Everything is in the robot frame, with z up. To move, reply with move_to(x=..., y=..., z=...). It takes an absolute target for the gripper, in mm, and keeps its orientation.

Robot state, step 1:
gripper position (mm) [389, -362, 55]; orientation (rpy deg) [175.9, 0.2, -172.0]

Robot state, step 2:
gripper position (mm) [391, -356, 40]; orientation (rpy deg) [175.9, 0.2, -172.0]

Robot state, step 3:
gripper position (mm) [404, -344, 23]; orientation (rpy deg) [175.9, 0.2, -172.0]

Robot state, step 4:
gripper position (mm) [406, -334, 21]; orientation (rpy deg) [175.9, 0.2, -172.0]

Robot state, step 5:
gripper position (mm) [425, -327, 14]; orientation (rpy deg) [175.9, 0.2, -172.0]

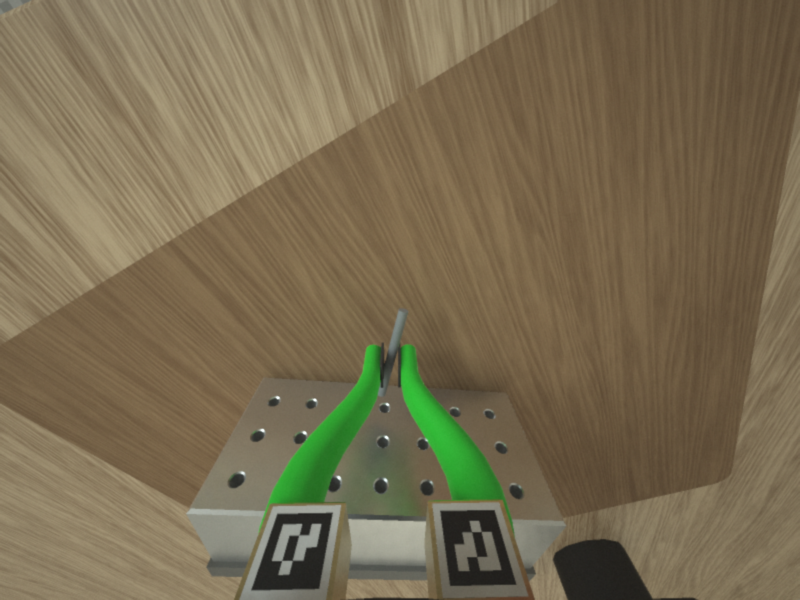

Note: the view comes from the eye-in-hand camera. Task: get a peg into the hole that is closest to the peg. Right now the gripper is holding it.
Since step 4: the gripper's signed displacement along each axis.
[19, 7, -7]
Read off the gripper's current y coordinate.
-327
